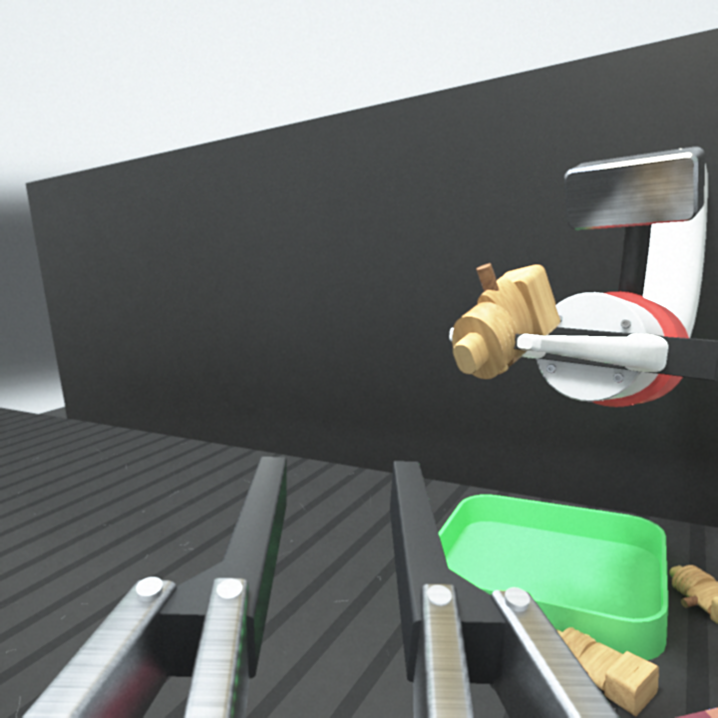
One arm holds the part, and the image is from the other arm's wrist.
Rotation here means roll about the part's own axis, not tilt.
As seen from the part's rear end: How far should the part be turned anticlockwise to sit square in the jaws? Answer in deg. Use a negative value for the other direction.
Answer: 15
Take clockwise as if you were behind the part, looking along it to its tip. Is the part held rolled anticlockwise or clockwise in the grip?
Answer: clockwise
